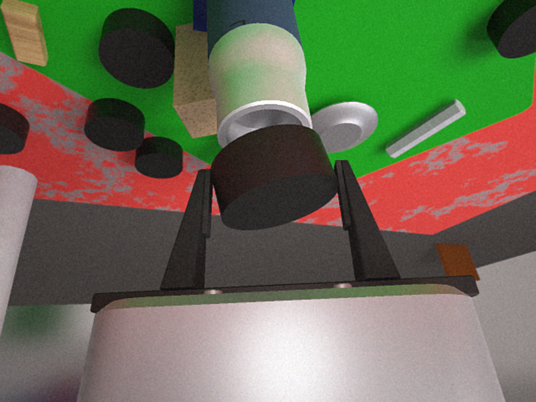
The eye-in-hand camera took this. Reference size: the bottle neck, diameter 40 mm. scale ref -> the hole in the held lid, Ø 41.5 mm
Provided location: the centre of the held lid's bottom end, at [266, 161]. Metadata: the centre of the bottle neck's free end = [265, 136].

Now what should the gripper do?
Tilt the held lid's tail end 9° left and 4° toward the camera, pivoting on its leading end. Move the held lid 0.6 mm right. Then guide it straight on.
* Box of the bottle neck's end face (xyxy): [219, 103, 310, 162]
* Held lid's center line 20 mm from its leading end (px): [280, 205]
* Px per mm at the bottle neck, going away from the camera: 1.5
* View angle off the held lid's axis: 61°
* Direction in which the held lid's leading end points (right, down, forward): [-0.27, -0.89, 0.38]
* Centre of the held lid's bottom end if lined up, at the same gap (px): [268, 160]
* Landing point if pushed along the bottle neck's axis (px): [264, 137]
